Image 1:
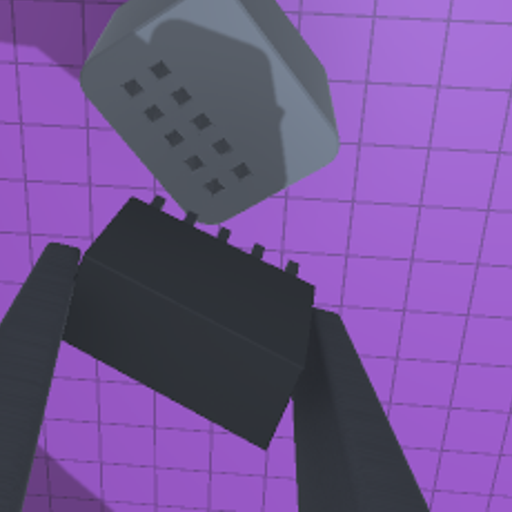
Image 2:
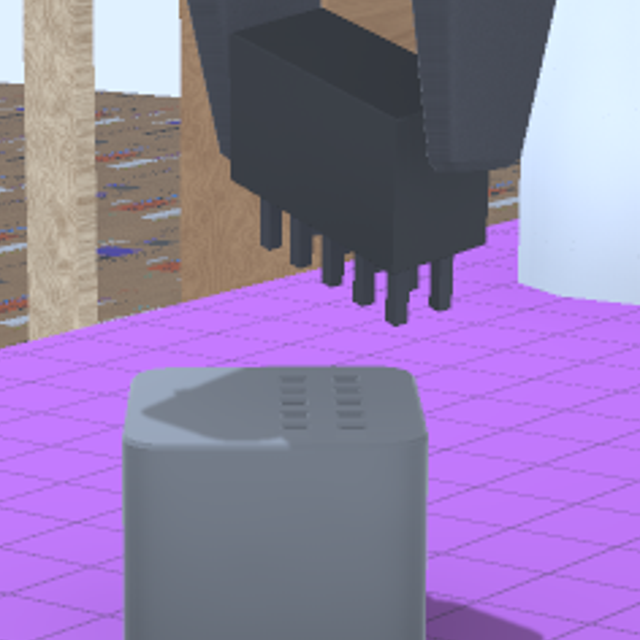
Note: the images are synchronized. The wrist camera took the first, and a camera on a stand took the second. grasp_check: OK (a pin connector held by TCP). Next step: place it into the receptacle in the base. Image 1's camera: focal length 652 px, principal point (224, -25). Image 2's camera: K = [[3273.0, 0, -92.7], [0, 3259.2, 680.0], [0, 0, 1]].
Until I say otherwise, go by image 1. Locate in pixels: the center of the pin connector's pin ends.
(218, 248)
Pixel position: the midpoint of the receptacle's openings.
(187, 131)
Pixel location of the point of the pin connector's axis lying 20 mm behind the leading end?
(195, 301)
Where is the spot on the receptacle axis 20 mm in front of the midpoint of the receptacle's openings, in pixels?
(176, 184)
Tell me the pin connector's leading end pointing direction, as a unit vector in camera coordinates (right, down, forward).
[0.21, -0.09, 0.97]
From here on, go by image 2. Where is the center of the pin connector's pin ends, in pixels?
(353, 276)
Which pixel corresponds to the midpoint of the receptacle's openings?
(321, 401)
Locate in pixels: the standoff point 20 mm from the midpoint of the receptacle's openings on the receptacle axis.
(322, 267)
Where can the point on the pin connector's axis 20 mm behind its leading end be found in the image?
(356, 154)
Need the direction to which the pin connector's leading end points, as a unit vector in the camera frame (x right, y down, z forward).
[0.06, 0.84, 0.54]
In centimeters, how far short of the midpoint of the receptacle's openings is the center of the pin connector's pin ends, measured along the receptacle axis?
1.5 cm
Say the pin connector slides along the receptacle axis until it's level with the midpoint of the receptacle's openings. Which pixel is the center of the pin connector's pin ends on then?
(352, 371)
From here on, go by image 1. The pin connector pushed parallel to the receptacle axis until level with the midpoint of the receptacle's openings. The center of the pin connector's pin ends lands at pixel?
(222, 205)
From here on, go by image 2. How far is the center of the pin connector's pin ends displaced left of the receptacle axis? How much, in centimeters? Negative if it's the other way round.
-0.5
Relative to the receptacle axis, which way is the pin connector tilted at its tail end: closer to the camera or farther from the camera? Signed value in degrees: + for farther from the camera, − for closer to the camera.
-16
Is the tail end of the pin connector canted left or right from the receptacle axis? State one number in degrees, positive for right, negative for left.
0
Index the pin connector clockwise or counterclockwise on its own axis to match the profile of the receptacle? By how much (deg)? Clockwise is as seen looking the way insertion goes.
35 degrees clockwise
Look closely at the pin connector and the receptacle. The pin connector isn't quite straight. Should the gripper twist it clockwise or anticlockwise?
clockwise
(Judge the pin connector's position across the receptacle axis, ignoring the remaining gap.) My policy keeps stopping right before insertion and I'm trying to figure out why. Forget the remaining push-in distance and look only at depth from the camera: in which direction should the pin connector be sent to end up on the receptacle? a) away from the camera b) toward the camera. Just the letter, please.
b
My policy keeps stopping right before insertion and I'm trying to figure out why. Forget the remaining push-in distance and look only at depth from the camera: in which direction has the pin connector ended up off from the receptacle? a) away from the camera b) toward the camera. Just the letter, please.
a
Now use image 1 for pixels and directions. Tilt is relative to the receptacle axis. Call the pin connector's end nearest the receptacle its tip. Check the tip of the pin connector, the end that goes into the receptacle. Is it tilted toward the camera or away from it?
Away from it
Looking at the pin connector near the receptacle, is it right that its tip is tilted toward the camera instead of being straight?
No
